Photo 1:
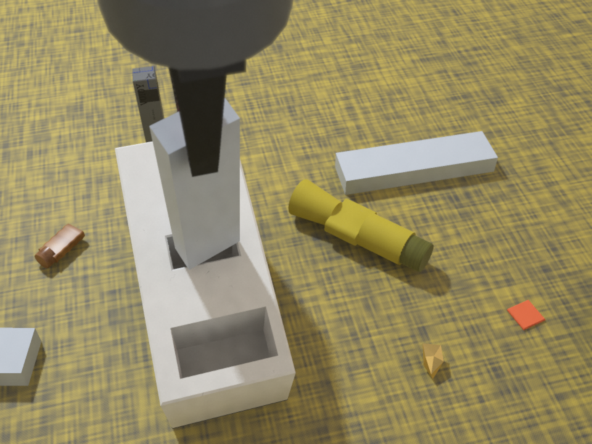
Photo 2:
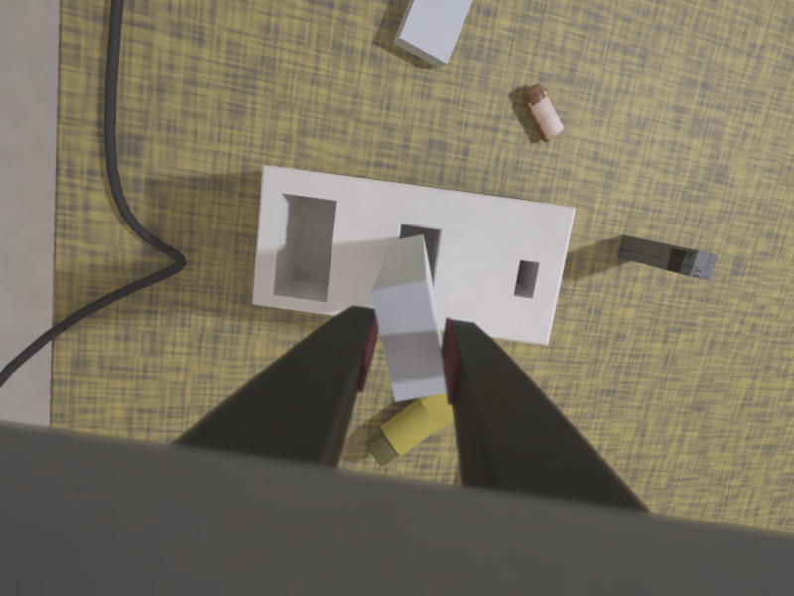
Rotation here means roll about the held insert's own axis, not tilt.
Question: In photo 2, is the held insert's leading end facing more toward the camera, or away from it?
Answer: away
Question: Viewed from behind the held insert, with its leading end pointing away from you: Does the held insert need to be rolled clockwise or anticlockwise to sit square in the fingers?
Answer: clockwise
